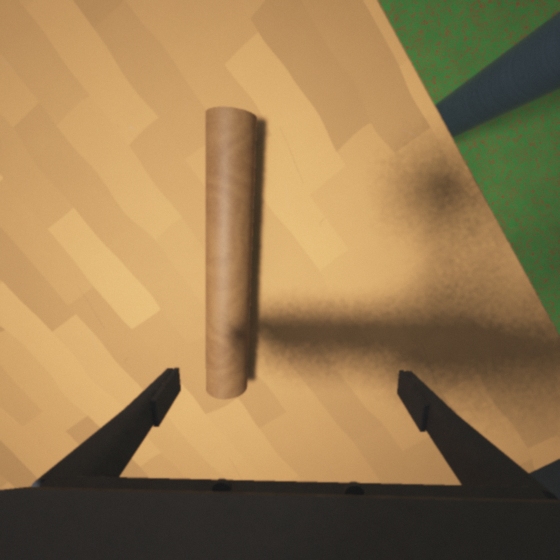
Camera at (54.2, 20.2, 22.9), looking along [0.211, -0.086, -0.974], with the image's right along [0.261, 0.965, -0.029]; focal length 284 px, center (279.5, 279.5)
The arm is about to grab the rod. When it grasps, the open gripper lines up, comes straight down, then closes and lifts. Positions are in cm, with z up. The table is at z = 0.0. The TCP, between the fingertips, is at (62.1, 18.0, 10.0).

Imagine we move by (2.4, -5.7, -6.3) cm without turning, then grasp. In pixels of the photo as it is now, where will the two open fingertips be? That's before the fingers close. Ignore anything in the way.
(151, 375) and (295, 377)

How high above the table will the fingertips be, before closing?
3.7 cm

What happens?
The fingers miss it, and close on air.

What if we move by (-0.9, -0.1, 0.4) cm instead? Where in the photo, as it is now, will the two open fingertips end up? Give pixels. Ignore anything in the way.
(169, 366) and (394, 369)

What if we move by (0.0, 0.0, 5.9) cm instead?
(109, 486) and (471, 495)

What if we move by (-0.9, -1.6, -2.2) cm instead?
(164, 349) and (353, 351)

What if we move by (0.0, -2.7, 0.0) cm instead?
(132, 389) and (344, 392)
